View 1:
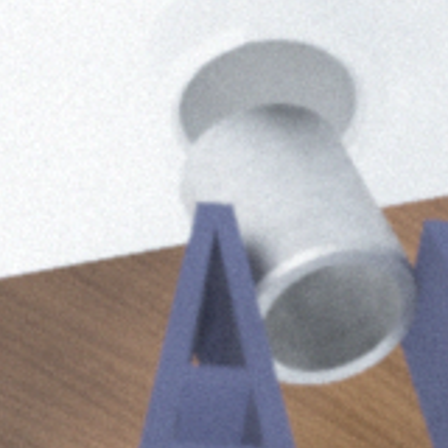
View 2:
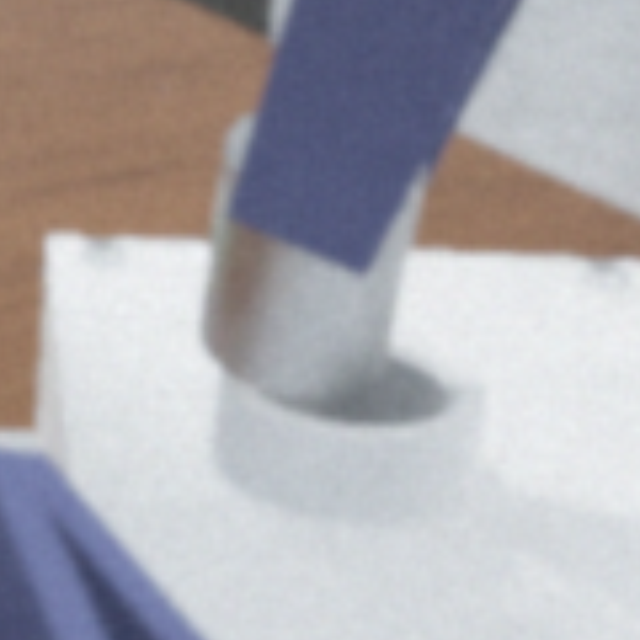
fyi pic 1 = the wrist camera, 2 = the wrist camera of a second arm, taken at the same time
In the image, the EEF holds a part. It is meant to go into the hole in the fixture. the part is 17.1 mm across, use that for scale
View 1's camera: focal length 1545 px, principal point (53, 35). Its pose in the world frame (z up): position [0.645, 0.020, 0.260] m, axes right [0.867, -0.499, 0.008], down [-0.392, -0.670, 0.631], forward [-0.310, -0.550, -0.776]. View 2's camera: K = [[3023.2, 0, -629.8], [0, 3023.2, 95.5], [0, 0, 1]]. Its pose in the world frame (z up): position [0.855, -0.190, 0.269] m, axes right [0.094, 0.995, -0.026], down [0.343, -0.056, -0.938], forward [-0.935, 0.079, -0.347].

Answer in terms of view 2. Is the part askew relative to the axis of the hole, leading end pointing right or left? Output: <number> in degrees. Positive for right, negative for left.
-4.2
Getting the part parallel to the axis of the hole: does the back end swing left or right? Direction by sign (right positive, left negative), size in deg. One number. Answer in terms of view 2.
-4.2
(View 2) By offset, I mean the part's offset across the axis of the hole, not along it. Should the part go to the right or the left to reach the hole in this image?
The right
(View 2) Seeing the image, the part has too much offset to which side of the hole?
The left
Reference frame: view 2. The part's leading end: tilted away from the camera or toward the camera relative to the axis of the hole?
away
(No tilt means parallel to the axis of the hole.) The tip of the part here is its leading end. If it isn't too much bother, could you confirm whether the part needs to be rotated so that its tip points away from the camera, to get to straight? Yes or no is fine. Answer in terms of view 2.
No
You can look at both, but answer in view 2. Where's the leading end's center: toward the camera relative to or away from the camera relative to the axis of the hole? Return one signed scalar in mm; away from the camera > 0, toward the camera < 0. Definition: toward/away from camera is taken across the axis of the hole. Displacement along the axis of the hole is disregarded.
1.2
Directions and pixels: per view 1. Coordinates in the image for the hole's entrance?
(268, 113)
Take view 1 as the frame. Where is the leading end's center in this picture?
(260, 173)
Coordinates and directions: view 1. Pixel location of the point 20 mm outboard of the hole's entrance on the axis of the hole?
(294, 264)
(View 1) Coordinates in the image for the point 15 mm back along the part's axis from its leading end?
(309, 274)
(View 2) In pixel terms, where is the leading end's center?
(291, 341)
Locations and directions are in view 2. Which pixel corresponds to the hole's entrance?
(351, 379)
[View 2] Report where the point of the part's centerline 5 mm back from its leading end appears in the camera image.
(299, 297)
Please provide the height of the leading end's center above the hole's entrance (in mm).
2.7
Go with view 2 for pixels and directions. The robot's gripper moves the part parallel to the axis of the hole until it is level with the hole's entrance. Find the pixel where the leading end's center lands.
(289, 367)
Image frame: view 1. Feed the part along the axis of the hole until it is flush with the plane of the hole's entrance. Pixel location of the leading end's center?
(258, 155)
